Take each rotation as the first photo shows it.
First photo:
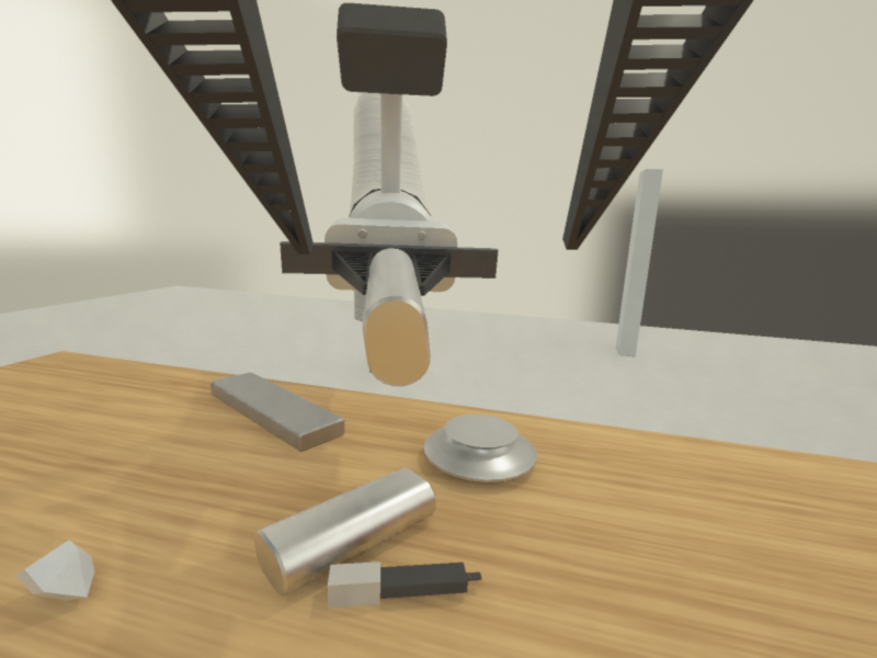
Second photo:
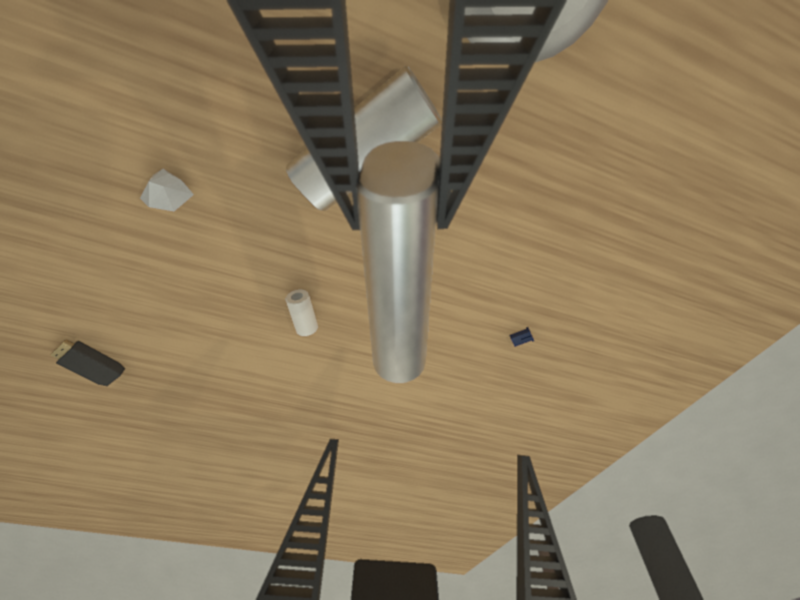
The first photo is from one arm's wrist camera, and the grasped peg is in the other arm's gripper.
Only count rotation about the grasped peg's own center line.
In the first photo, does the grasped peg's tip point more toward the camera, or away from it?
Toward
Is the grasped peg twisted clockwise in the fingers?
No
